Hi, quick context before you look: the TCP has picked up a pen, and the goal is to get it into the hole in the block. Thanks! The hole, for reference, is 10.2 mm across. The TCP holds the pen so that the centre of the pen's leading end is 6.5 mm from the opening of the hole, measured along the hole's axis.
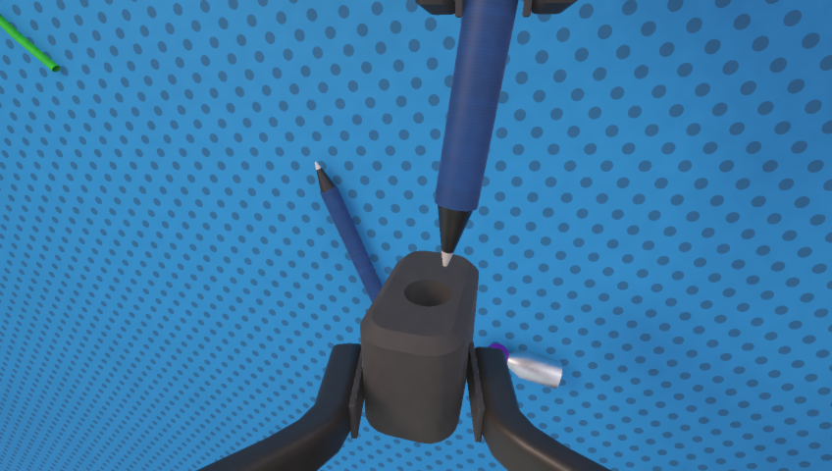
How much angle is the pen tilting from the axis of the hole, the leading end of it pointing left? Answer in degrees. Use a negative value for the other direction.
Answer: +6
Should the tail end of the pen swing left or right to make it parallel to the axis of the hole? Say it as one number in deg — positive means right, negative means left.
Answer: -6
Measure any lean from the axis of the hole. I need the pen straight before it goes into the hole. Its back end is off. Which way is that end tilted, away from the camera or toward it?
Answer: Away from the camera.
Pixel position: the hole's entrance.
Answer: (427, 292)
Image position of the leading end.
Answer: (445, 265)
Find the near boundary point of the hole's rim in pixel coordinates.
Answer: (426, 306)
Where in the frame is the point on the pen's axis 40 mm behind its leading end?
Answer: (481, 54)
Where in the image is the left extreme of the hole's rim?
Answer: (404, 291)
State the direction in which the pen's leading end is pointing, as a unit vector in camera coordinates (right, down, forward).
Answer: [-0.13, 0.92, 0.37]
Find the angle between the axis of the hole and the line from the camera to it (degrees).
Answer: 56 degrees
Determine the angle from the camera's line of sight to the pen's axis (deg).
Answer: 64 degrees
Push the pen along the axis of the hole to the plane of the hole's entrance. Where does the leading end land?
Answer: (443, 292)
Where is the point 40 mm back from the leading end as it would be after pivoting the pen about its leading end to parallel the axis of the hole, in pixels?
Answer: (455, 52)
